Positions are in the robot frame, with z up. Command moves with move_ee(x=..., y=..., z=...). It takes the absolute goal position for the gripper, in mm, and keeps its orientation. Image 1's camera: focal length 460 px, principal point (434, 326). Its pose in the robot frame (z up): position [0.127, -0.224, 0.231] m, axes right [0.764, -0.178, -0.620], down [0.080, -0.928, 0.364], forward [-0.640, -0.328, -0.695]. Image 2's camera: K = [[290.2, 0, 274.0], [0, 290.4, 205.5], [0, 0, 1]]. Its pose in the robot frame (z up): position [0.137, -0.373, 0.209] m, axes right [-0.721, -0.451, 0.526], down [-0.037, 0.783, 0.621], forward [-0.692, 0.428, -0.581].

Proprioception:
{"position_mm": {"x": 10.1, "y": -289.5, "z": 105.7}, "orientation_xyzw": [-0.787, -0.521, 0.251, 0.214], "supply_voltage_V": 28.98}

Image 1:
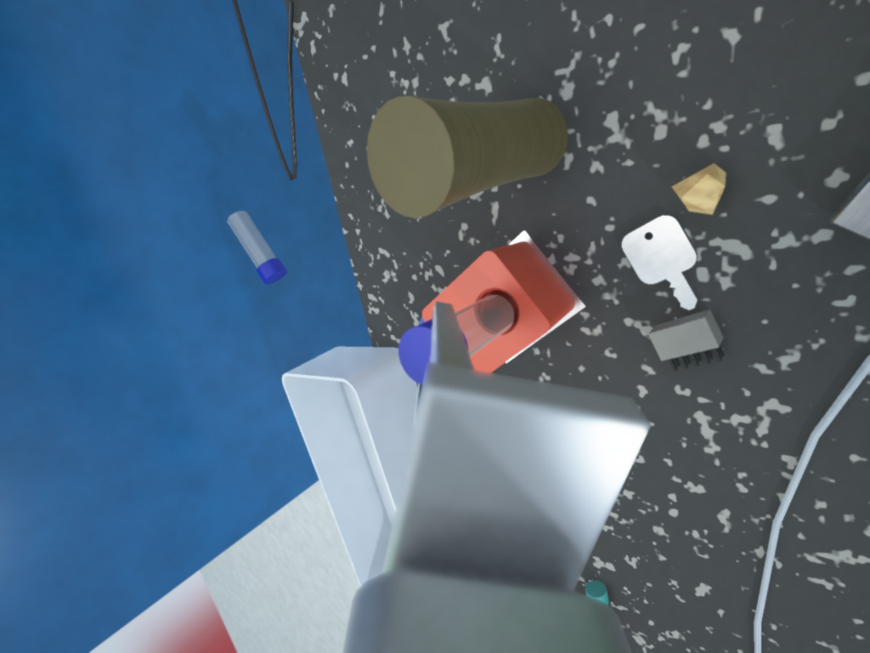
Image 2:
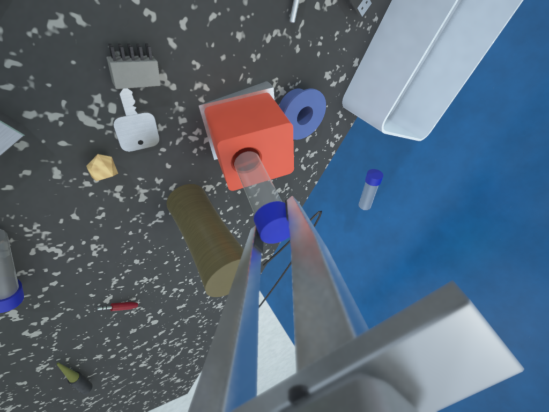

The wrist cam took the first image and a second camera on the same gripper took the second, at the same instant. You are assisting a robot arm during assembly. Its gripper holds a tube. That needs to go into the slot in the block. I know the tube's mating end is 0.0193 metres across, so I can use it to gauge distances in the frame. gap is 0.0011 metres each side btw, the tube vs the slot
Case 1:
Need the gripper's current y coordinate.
-289.5 mm

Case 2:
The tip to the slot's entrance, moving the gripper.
move_ee(x=8.9, y=-289.3, z=103.8)
